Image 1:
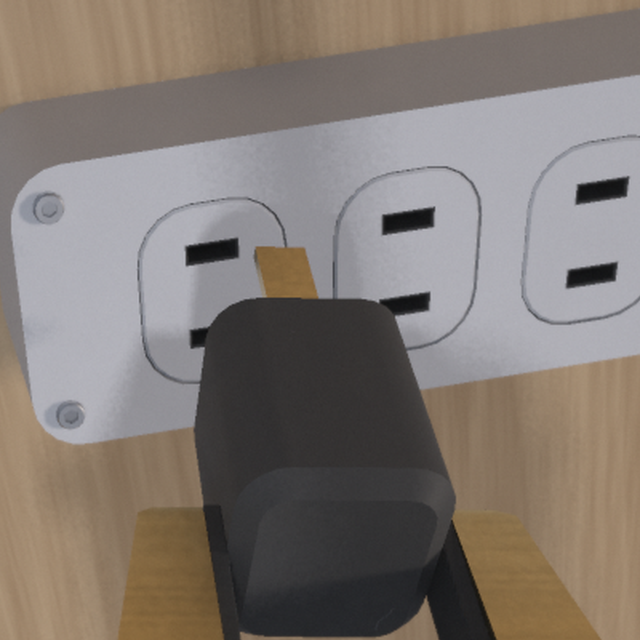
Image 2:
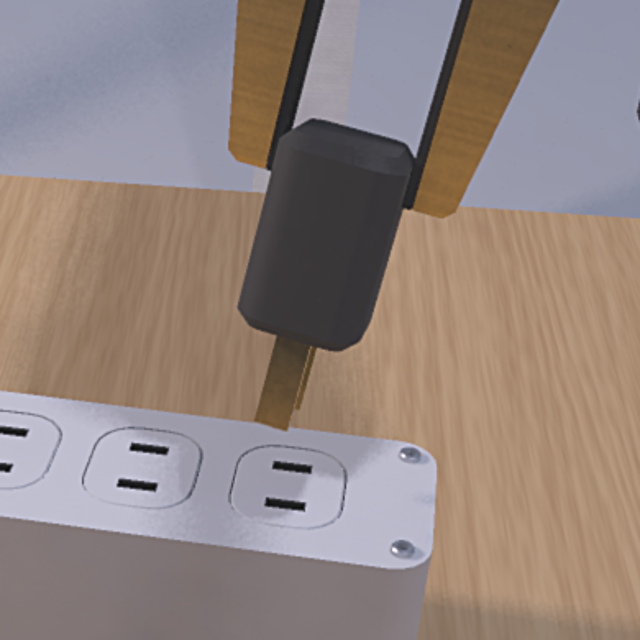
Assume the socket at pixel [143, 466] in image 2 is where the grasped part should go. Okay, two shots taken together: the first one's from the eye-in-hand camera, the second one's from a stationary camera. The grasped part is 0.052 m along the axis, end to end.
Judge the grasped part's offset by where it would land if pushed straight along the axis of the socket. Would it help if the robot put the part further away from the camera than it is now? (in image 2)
Yes
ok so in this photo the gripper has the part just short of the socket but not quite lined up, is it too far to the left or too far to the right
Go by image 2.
too far to the right
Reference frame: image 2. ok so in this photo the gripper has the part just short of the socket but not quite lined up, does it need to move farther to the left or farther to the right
farther to the left
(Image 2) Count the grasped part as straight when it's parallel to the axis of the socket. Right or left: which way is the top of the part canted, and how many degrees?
Right, 9.9 degrees
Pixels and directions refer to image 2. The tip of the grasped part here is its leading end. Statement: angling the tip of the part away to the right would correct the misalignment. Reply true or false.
true
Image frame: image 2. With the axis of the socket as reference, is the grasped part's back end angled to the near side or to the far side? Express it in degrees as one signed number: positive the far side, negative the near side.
+12.3
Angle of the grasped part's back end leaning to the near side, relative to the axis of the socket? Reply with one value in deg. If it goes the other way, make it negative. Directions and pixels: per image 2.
-12.3
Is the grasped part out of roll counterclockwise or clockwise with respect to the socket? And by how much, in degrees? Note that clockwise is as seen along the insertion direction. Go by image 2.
Clockwise, 6.6°
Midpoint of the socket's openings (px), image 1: (406, 263)
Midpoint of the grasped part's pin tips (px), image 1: (271, 293)
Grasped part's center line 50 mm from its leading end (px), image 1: (332, 558)
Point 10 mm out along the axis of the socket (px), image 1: (432, 285)
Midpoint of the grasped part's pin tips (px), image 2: (277, 416)
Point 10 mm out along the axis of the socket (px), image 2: (144, 424)
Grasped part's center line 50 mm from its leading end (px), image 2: (349, 149)
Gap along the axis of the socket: 20 mm
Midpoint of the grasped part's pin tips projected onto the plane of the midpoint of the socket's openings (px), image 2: (269, 502)
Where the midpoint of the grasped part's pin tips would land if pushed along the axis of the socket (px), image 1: (233, 248)
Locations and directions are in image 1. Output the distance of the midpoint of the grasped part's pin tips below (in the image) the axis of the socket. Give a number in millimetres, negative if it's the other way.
-3
